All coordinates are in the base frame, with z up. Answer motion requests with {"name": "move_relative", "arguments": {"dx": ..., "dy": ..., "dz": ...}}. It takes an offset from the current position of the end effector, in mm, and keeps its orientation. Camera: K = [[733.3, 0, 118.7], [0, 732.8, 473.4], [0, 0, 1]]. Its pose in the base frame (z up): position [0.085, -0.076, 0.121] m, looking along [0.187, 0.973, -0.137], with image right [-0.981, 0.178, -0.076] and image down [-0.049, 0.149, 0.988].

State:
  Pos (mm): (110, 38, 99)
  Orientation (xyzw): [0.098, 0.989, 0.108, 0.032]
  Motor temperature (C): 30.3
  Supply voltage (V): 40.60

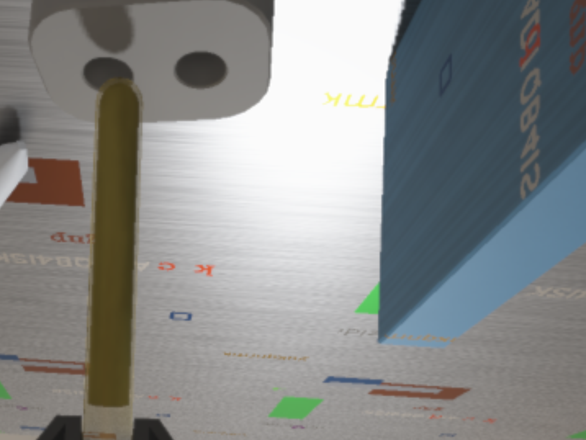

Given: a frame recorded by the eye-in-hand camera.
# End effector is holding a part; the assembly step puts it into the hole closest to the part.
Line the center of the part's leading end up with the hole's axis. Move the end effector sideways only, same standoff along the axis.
{"name": "move_relative", "arguments": {"dx": 3, "dy": 3, "dz": 0}}

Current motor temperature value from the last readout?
30.3 C

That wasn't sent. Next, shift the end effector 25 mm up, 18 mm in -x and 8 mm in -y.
{"name": "move_relative", "arguments": {"dx": -18, "dy": -8, "dz": 25}}
